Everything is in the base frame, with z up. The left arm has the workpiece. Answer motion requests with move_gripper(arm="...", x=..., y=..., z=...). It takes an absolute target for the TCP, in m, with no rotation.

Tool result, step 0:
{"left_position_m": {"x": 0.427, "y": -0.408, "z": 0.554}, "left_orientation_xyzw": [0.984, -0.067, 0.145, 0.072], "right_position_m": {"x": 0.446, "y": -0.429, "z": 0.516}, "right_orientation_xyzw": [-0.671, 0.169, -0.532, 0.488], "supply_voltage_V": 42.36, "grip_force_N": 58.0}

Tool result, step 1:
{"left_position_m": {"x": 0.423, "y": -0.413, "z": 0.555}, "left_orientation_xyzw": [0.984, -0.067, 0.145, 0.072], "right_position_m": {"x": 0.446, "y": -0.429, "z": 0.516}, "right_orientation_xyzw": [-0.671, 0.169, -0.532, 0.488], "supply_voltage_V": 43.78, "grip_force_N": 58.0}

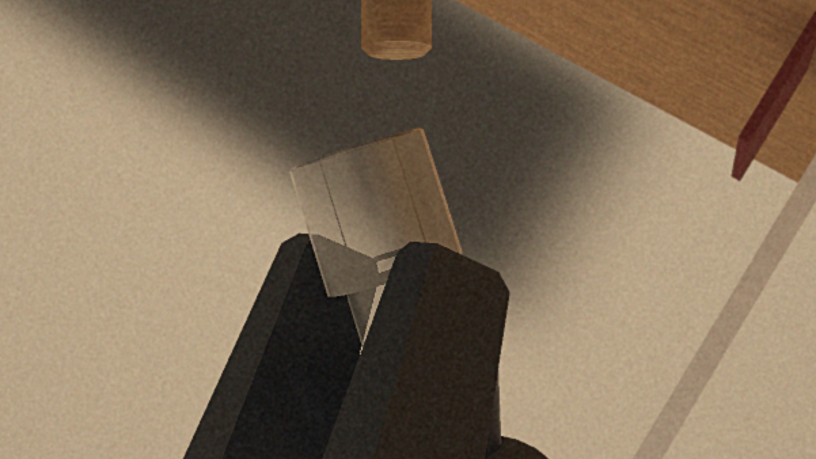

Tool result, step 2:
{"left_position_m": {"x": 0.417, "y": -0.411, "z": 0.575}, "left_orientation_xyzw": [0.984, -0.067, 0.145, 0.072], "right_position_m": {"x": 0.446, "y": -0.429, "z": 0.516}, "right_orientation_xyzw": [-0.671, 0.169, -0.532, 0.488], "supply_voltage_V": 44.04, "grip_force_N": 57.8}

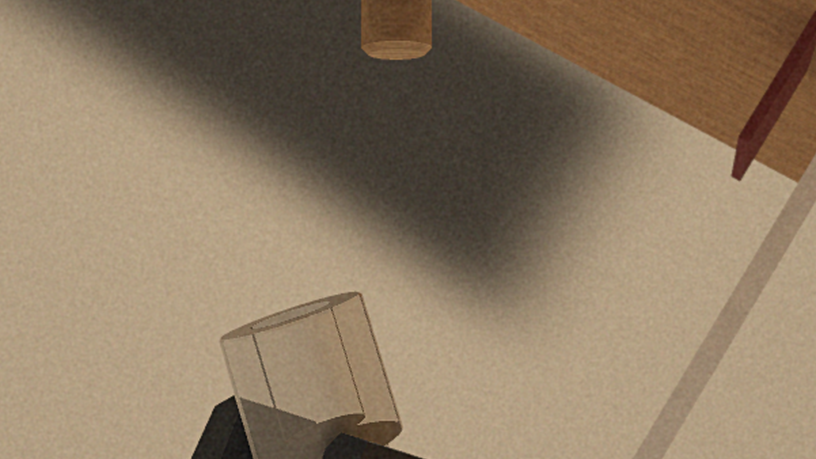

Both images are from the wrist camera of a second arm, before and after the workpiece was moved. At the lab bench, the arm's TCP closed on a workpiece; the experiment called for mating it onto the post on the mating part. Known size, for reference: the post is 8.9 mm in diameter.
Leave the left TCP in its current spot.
move_gripper(arm="left", x=0.417, y=-0.411, z=0.575)

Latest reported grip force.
57.8 N
